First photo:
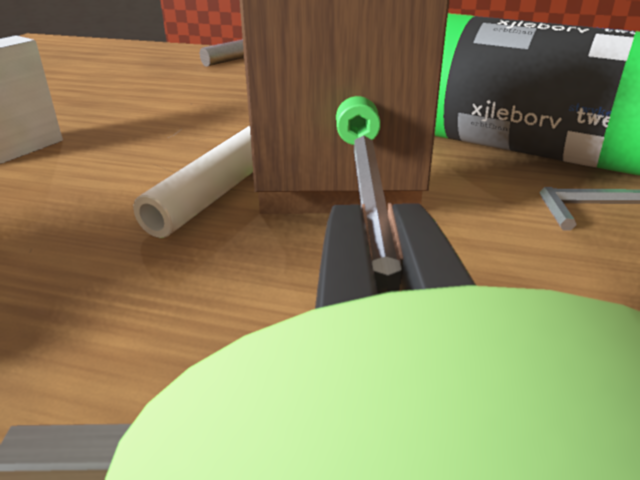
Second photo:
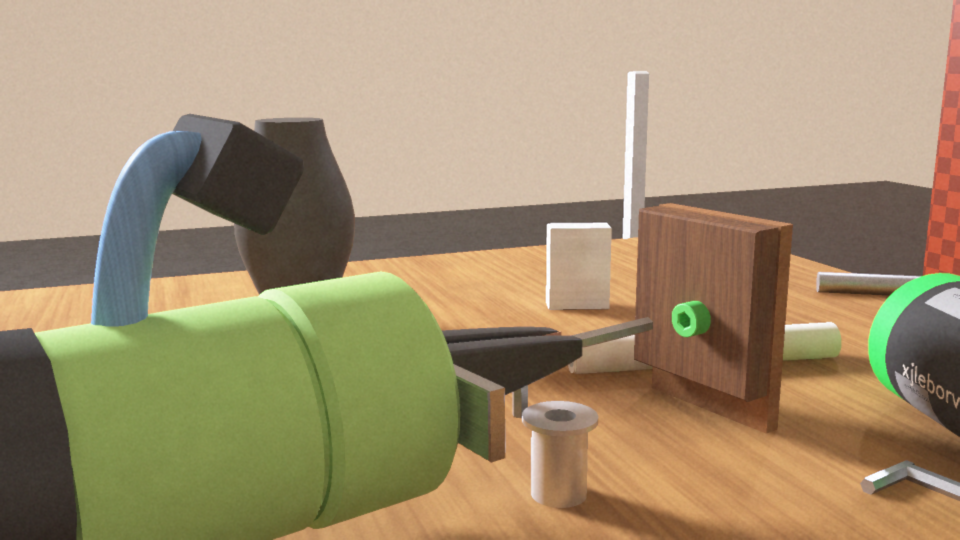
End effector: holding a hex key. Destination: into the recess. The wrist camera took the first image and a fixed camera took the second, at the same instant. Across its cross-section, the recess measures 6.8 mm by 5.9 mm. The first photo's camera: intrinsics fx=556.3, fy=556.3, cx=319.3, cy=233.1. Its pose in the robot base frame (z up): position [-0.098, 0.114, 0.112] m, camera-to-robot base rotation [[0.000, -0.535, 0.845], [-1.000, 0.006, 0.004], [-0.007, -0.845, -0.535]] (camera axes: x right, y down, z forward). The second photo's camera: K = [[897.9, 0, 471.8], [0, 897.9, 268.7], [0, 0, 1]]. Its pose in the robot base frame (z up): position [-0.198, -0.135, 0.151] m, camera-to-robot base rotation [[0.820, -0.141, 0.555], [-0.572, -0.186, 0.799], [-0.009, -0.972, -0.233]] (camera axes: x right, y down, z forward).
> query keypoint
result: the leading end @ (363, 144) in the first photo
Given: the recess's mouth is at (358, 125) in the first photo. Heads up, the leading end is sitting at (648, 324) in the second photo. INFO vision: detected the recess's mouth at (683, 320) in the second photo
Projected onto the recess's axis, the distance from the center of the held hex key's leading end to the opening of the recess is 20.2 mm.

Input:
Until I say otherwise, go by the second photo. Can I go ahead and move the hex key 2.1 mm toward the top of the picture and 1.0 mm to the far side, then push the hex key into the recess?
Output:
No. That move goes the wrong way. Move the hex key 2.1 mm toward the bottom of the picture and 1.0 mm to the far side. Then slide it straight in.
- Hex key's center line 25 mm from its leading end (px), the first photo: (369, 184)
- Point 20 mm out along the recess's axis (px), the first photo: (362, 151)
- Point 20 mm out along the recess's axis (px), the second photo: (648, 329)
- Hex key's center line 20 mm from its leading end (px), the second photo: (611, 333)
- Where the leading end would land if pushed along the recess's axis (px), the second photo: (684, 315)
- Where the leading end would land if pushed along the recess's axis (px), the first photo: (359, 118)
